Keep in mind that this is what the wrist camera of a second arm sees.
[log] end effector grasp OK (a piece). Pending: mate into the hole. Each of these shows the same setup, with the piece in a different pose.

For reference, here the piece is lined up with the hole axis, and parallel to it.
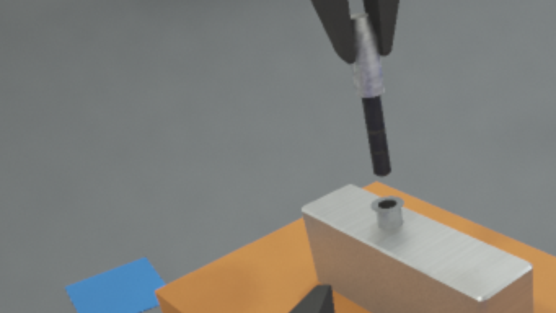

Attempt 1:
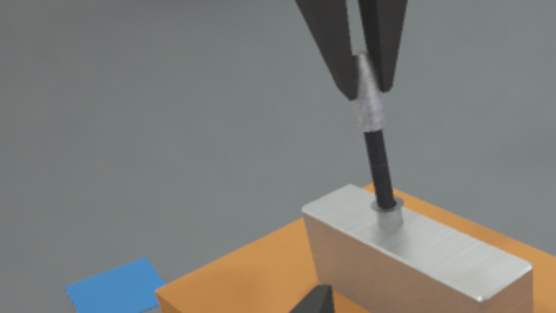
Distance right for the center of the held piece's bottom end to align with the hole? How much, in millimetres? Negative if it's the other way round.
0
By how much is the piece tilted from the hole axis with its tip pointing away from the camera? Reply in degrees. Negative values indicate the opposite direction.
-4
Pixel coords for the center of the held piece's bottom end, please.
[386, 206]

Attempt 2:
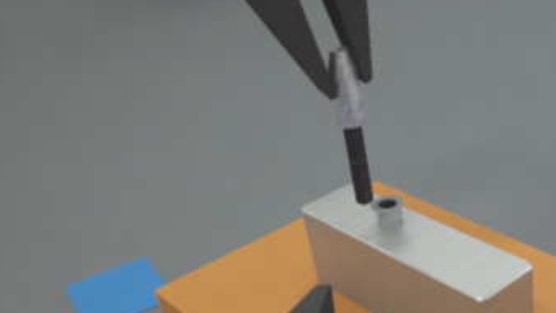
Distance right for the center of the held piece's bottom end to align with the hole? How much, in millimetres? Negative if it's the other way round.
8
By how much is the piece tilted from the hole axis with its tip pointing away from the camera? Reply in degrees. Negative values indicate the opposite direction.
0
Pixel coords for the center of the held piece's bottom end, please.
[365, 202]

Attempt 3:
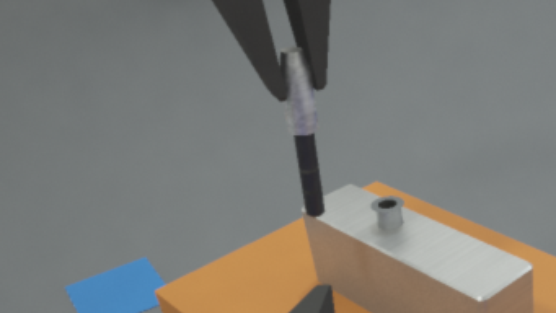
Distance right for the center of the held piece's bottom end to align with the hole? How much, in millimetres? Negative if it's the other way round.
25
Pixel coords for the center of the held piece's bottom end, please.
[315, 214]

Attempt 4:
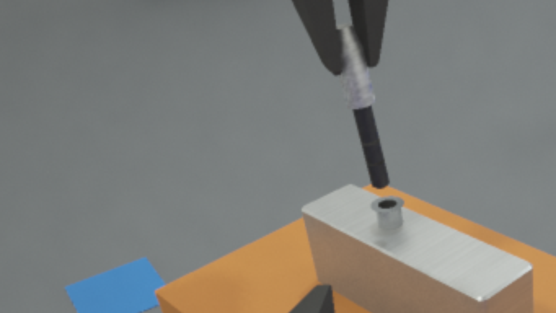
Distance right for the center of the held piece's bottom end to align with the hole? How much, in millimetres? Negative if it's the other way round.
1
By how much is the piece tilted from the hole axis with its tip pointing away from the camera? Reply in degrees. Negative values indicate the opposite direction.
-2
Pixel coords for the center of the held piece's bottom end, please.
[381, 186]

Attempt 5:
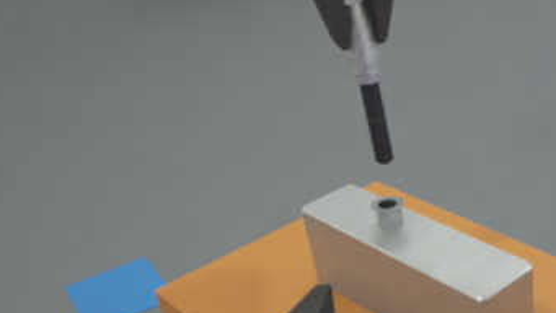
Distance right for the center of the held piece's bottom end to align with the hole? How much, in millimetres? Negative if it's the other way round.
-1
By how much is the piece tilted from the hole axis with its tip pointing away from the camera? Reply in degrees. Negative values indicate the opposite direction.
1
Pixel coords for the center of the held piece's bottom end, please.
[385, 161]

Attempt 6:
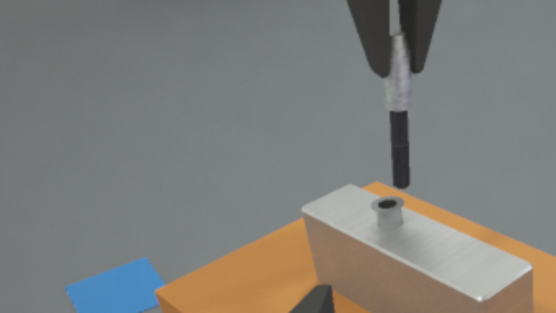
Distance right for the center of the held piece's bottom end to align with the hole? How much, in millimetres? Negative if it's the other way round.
-6
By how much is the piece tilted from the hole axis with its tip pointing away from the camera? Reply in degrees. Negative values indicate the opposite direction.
-3
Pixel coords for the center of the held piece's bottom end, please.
[401, 186]

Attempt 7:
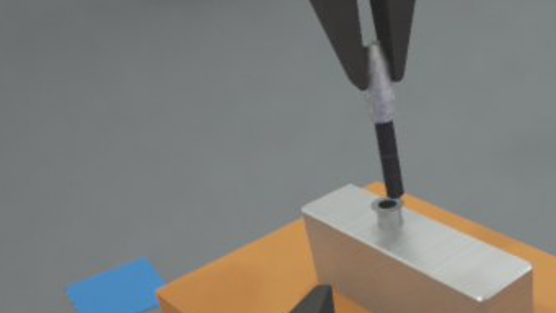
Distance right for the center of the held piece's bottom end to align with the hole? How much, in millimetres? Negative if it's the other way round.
-3
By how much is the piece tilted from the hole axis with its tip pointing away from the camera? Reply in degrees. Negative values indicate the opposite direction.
0
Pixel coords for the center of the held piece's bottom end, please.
[395, 196]
